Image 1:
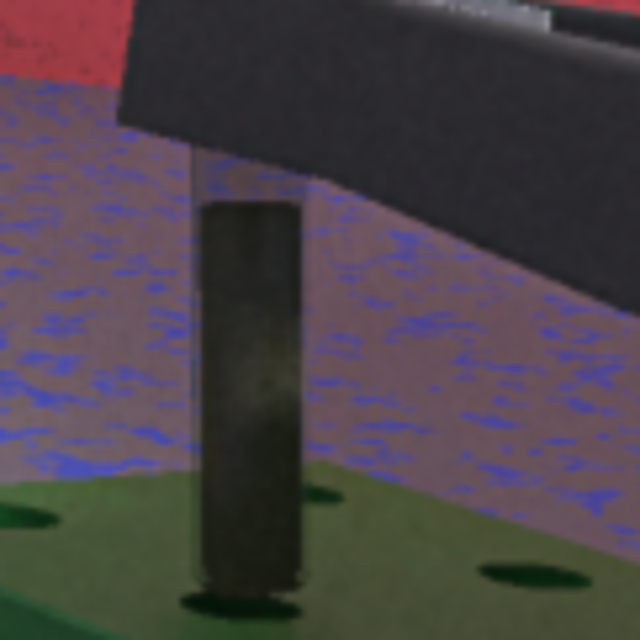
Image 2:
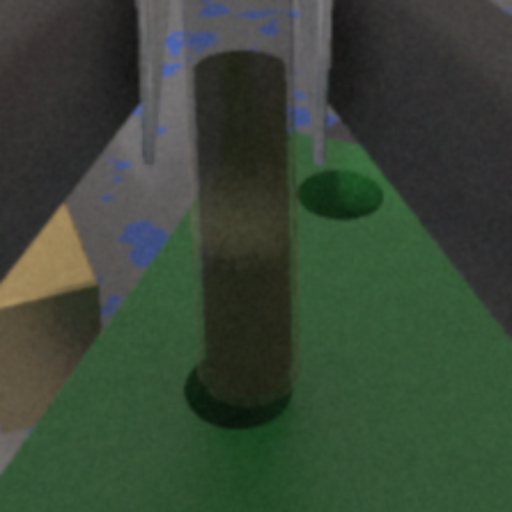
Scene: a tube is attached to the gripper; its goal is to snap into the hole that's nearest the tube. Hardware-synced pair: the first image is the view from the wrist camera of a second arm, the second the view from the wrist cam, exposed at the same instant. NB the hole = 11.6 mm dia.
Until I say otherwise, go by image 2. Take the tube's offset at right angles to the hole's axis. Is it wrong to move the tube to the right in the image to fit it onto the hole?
Yes
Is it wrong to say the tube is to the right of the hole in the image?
No
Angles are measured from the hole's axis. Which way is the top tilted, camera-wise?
Away from the camera.
